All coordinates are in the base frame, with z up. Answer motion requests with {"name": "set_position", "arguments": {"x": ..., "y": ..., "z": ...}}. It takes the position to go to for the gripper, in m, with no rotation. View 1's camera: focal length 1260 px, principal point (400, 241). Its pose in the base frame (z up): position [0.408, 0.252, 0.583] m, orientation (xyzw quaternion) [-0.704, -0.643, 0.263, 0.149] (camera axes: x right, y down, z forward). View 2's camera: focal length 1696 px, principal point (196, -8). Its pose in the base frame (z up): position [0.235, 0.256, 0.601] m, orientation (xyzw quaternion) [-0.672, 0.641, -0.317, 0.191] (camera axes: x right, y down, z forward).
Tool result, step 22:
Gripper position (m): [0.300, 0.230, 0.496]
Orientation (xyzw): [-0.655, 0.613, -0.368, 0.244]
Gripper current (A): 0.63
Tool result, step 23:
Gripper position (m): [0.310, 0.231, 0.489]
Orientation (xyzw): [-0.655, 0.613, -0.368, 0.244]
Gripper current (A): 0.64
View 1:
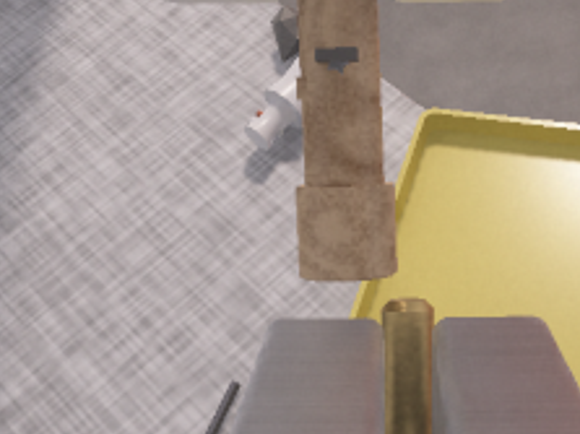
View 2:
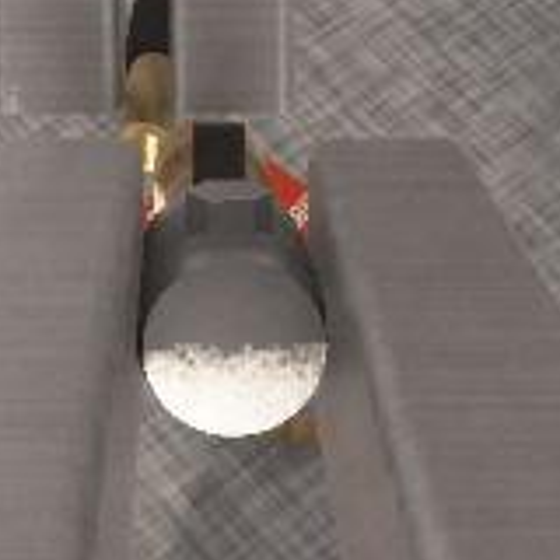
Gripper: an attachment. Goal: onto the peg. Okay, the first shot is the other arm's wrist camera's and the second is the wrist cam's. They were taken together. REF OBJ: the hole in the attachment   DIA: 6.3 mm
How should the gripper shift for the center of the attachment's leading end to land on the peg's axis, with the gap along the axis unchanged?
{"name": "set_position", "arguments": {"x": 0.311, "y": 0.237, "z": 0.489}}
